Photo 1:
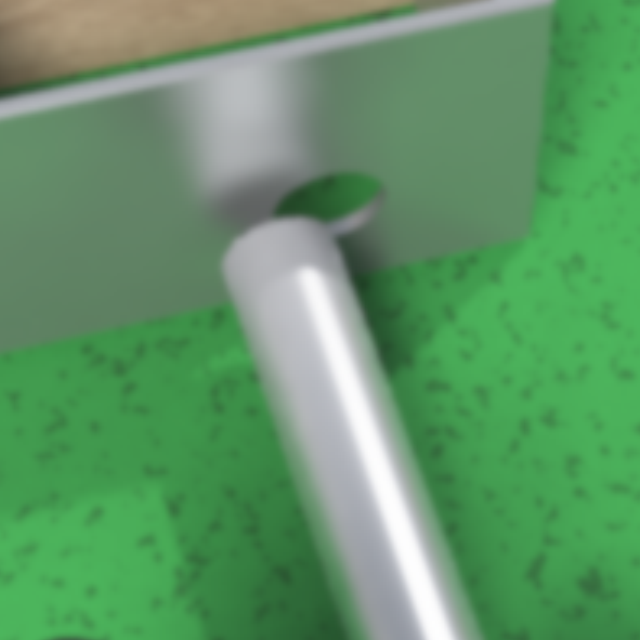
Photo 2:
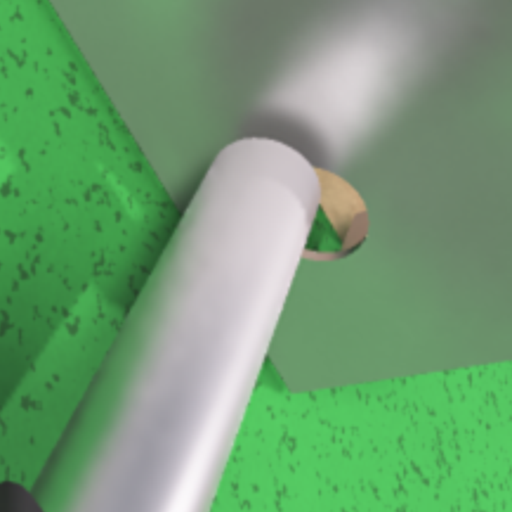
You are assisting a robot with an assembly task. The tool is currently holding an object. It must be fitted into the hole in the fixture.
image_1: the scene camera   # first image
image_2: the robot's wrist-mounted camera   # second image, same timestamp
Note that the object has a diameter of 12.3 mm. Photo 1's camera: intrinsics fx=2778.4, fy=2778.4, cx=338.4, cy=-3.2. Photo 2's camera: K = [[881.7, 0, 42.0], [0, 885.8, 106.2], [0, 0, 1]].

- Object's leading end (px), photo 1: [275, 247]
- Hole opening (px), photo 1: [329, 206]
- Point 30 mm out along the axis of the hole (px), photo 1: [401, 450]
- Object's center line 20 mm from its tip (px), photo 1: [331, 404]
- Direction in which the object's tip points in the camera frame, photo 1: [-0.30, -0.76, 0.58]
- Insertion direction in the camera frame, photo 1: [-0.24, -0.78, 0.58]
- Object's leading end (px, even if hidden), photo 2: [265, 182]
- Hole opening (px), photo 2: [311, 214]
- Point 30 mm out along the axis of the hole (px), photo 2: [226, 392]
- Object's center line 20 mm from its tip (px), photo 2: [214, 295]
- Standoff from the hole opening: 0.27 cm
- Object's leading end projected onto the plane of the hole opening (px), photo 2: [272, 170]
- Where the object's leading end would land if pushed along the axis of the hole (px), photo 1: [269, 225]
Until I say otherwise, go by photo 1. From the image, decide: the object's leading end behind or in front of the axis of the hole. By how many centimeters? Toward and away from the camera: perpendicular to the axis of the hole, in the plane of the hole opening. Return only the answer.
Behind, 0.05 cm
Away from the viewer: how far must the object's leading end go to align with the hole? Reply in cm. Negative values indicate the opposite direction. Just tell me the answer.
-0.05
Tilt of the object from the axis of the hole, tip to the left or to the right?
Left
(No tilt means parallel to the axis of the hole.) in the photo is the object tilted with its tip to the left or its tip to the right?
left
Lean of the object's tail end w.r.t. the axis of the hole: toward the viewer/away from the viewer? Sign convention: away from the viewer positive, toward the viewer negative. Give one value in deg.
-1
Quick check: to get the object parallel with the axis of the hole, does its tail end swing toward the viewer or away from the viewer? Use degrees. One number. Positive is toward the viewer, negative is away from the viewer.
-1
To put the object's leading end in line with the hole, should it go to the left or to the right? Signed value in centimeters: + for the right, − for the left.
0.67
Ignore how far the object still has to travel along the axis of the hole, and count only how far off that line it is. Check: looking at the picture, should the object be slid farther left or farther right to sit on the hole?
Farther right
